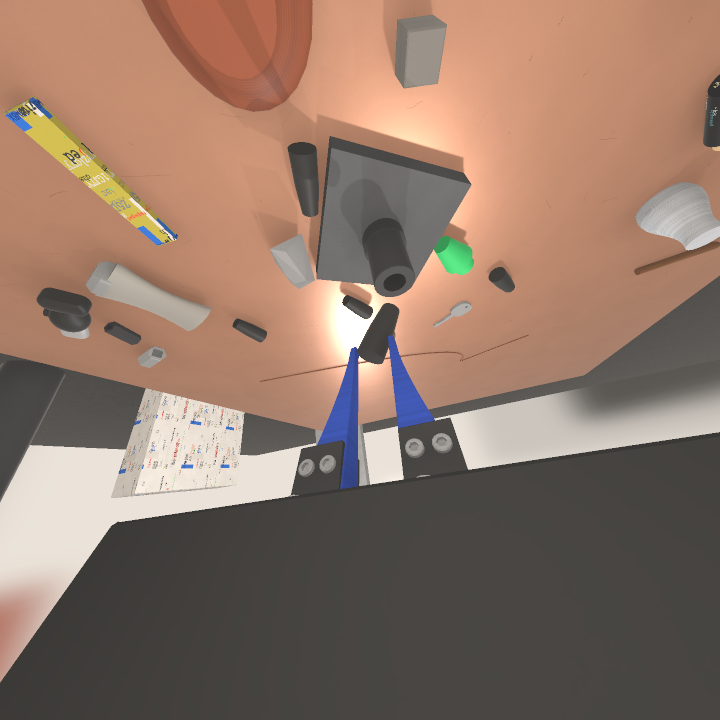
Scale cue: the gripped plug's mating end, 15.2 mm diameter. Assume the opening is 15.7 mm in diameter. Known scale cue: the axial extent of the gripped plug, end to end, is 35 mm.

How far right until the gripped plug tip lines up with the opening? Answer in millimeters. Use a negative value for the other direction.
6.6
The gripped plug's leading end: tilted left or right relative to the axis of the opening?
Right
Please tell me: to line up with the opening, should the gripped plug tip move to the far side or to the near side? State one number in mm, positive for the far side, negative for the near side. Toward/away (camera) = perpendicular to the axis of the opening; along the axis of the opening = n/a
5.0
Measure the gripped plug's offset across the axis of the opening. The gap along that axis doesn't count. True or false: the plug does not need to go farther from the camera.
False
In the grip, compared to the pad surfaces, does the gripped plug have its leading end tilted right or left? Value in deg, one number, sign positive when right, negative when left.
30.1
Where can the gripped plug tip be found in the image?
(390, 309)
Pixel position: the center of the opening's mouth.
(394, 282)
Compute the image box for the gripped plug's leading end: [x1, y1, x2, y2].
[382, 302, 399, 315]
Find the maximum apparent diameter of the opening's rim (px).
24 px
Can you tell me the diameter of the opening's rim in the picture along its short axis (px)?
16 px
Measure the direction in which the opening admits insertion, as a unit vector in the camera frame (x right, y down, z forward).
[-0.13, -0.88, 0.46]
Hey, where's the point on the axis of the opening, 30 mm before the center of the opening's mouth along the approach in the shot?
(404, 318)
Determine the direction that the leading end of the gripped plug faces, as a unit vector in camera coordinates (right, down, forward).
[0.39, -0.85, 0.36]
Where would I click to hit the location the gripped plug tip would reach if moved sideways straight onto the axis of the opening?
(402, 311)
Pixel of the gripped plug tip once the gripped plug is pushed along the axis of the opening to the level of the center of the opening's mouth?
(383, 280)
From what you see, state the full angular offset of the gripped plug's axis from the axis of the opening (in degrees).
30.4°
